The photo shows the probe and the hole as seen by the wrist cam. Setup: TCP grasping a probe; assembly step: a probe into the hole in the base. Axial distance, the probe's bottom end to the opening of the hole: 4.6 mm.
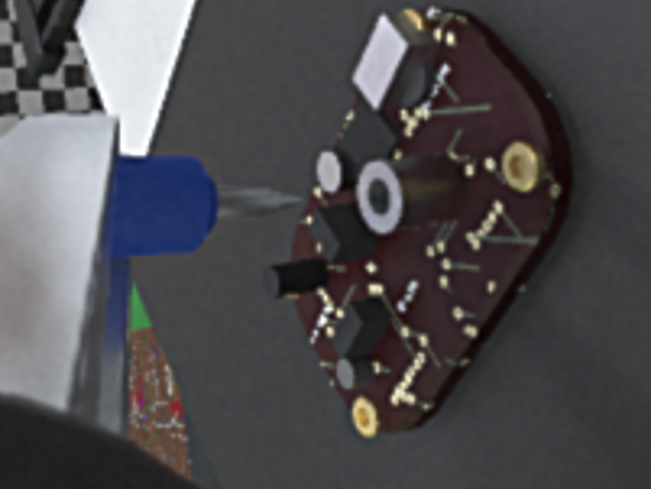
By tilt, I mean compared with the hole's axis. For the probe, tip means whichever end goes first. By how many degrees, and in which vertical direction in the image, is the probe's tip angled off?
5° down

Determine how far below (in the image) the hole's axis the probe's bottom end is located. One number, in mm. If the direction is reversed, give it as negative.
-1

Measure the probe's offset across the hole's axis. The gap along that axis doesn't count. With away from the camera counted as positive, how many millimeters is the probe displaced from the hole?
9 mm

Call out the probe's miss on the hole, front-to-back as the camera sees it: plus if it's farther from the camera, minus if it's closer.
+9 mm
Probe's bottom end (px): (301, 200)
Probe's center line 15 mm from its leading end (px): (185, 203)
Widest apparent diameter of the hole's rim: 38 px
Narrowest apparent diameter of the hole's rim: 22 px
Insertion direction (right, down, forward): [0.82, -0.05, 0.57]
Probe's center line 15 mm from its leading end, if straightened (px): (185, 215)
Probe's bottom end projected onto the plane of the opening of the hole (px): (334, 196)
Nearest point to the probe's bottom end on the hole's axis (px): (345, 201)
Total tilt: 5°
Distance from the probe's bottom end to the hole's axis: 9 mm
